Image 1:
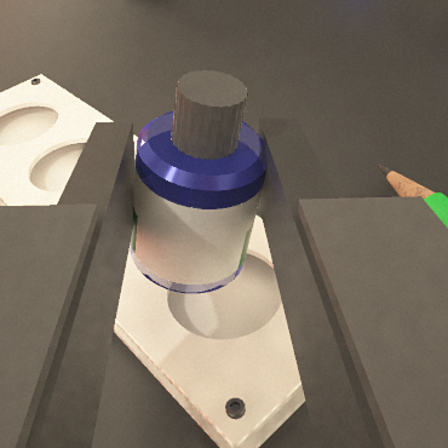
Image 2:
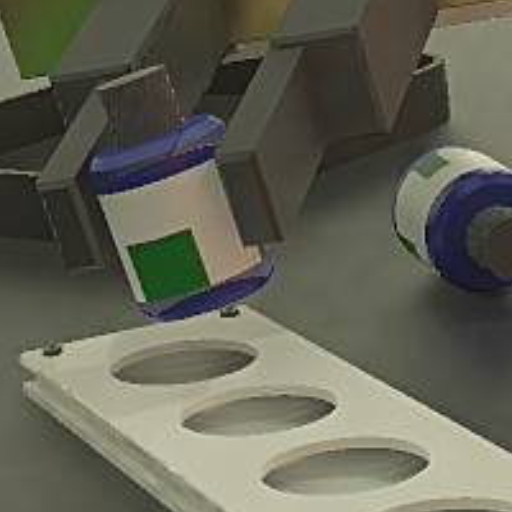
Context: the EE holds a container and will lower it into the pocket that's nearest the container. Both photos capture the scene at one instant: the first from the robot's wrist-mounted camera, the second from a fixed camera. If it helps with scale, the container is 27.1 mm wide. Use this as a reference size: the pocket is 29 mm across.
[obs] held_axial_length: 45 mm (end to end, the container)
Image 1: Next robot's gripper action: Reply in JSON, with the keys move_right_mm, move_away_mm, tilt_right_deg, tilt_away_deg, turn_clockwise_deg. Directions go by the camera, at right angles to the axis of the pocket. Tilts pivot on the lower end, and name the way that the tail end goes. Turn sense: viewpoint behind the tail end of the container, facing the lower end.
{"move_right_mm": 7.5, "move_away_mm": -1.8, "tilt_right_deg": -14, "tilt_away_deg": 1, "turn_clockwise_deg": 0}
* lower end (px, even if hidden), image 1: (186, 253)
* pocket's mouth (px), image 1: (224, 288)
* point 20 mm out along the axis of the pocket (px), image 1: (216, 232)
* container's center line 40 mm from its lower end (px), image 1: (208, 111)
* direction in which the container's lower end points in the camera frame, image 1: [-0.12, 0.79, 0.60]
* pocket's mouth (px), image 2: (183, 361)
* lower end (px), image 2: (211, 299)
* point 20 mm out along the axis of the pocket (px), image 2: (171, 262)
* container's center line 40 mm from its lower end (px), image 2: (140, 103)
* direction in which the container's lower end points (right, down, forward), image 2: [0.34, 0.93, 0.12]
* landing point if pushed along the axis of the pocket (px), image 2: (219, 362)
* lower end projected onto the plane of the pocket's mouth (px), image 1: (193, 288)
